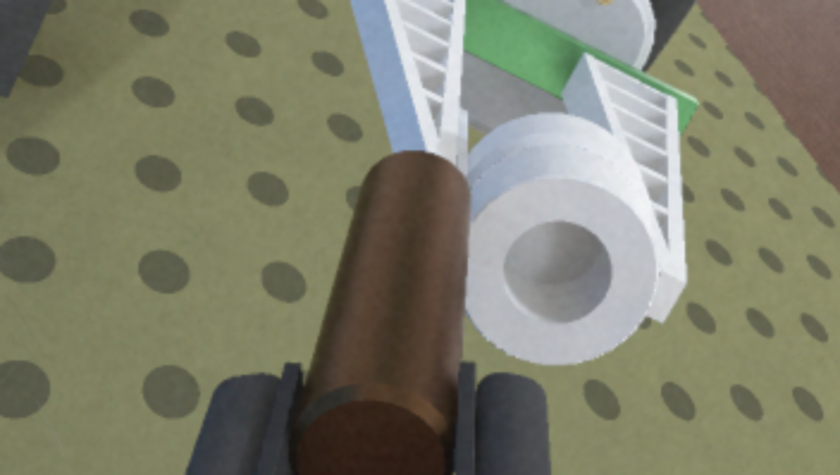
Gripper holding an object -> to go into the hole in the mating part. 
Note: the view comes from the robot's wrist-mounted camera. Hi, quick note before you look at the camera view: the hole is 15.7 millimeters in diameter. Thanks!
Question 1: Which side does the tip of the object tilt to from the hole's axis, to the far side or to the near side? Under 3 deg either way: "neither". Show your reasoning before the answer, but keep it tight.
Tip at (415, 197)
30 mm back along its center line: (391, 340)
If it were straight, that would be at (393, 314)
The difference has a component of 27.5 px to the far side
At about 8.74 px/mm, that's 27.5 / 8.74 = 3.1 mm
Its tail end leans asin(3.1 / 30) = 6° that way, so its tip points to the near side
=> near side
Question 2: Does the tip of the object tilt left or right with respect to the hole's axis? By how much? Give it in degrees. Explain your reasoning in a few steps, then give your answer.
Tip at (415, 197)
30 mm back along its center line: (391, 340)
If it were straight, that would be at (393, 314)
The difference has a component of 1.7 px left
At about 9.41 px/mm, that's 1.7 / 9.41 = 0.2 mm
Its tail end leans asin(0.2 / 30) = 0° that way
=> 0 deg
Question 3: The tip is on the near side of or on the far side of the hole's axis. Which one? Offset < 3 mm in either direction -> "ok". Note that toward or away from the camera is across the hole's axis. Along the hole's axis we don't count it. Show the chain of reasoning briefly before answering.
Tip at (415, 197), hole at (557, 272)
Gap along the axis ≈ 3.6 mm
Pushed straight in, it lands at (417, 187)
Its miss has a component of 84.3 px to the near side
Scale that way ≈ 6.68 px/mm
Offset = 84.3 / 6.68 = 12.6 mm
=> near side
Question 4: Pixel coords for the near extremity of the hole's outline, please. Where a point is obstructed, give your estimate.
(558, 221)
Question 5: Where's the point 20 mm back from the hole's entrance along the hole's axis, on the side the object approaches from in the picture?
(568, 352)
